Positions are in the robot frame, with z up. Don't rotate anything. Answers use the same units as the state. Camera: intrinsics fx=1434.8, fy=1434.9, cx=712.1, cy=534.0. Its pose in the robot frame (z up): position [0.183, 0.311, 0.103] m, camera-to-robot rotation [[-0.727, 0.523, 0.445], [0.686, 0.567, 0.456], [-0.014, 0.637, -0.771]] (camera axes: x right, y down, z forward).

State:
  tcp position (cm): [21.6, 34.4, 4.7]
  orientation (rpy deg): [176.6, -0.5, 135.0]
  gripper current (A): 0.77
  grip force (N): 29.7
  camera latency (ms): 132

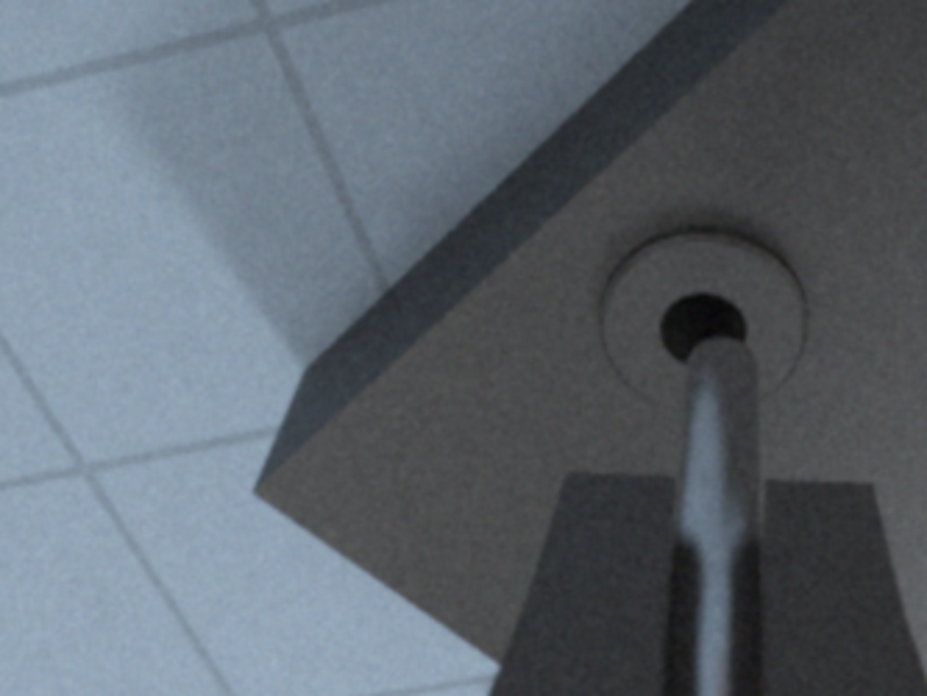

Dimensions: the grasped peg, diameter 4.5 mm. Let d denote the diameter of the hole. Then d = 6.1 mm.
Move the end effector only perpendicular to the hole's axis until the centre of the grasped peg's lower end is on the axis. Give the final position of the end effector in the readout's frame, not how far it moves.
[21.9, 34.5, 4.7]
